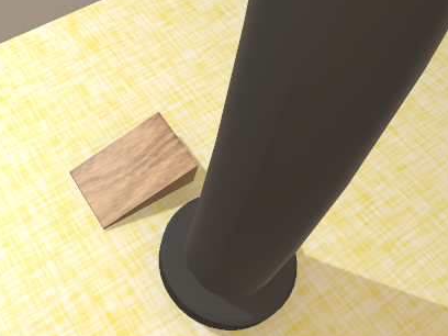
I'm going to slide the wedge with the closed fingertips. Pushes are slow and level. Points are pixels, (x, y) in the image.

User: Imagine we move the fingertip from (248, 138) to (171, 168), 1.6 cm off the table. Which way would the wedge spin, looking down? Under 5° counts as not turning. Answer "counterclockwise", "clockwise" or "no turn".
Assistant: clockwise

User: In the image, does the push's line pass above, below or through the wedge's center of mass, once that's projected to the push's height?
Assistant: Below it

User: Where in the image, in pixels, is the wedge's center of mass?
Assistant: (143, 165)

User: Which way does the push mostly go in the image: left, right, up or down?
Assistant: left
